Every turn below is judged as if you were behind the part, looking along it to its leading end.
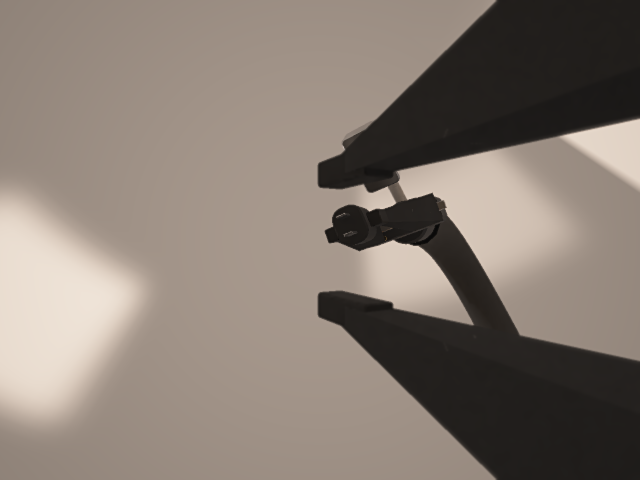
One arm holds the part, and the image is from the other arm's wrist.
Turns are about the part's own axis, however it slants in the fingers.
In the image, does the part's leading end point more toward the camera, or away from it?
toward
